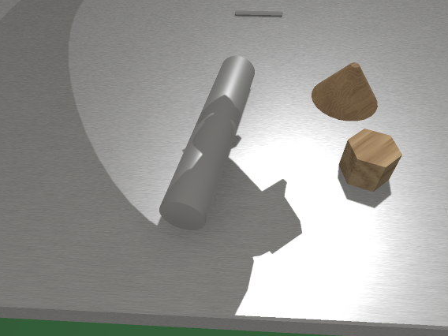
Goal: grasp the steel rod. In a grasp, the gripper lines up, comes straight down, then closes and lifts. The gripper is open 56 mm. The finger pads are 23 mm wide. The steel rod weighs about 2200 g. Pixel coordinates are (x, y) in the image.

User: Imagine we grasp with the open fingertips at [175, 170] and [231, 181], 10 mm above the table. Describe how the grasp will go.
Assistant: It swings in the fingers, since they grip too far from its center of mass.
